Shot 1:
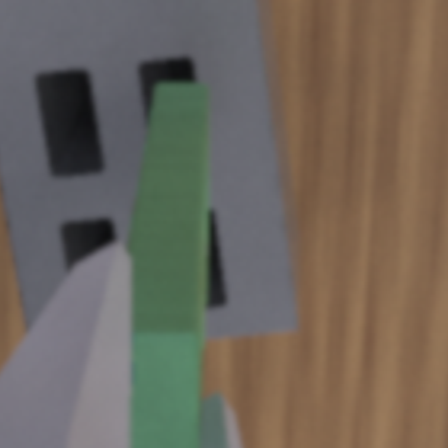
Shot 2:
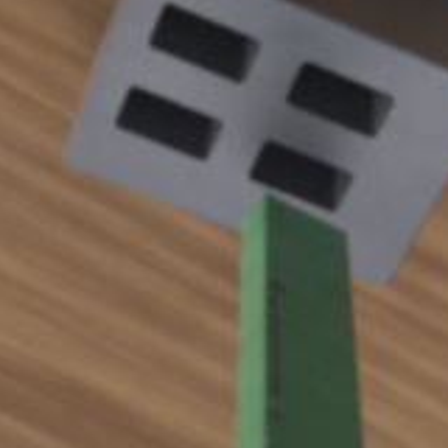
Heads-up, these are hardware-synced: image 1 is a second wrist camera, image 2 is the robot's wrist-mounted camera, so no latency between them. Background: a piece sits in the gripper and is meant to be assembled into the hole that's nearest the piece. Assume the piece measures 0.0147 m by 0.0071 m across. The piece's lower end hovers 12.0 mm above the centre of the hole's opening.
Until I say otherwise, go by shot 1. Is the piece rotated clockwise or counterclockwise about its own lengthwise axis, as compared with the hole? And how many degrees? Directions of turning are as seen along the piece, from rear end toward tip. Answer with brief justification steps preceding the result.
Across its tip, its midline runs from (160, 137) to (204, 137)
Matched to the hole, that would run from (161, 140) to (204, 134)
So it's rolled about 8° clockwise
Answer: Clockwise, 8 deg
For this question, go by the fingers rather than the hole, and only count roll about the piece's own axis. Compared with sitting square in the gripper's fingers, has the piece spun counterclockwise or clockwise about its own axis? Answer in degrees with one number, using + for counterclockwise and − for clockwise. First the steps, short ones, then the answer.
Across its tip, its midline runs from (160, 137) to (204, 137)
Square in the fingers, that would run from (164, 148) to (201, 126)
So it's rolled about 31° clockwise
Answer: -31
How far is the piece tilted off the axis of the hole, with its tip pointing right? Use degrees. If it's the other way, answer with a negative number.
-2
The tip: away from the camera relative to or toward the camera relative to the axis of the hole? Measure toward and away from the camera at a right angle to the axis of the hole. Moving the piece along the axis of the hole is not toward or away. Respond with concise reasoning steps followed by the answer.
Shot 1: tip at (182, 137), hole at (172, 112)
Shot 2: tip at (295, 227), hole at (300, 176)
Let g be the gap along the axis, d the offset away from shot 1's camera, and s the offset to the right in shot 1
s ≈ 2.1 mm
In shot 1 it looks 2.9 mm out along the axis: 0.31 g + 0.95 d - 0.01 s = 2.9
In shot 2 it looks 7.5 mm out along the axis: 0.47 g - 0.61 d + 0.64 s = 7.5
Solving: g = 12.0 mm, d = -0.8 mm
Answer: Toward
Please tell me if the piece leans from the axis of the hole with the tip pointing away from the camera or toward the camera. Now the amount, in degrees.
Away, 4 deg
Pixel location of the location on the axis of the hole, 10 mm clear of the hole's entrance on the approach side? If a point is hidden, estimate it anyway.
(167, 135)
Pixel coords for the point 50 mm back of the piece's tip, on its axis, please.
(169, 269)
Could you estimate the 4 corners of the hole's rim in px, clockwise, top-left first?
(136, 61), (193, 55), (208, 162), (152, 168)
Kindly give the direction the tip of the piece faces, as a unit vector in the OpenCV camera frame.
[-0.02, -0.24, 0.97]
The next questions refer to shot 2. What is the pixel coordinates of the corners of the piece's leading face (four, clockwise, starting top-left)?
(266, 193), (343, 232), (322, 259), (246, 221)
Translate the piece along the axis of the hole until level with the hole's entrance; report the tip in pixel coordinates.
(295, 188)
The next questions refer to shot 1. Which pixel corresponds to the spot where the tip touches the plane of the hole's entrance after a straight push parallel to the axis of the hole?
(188, 109)
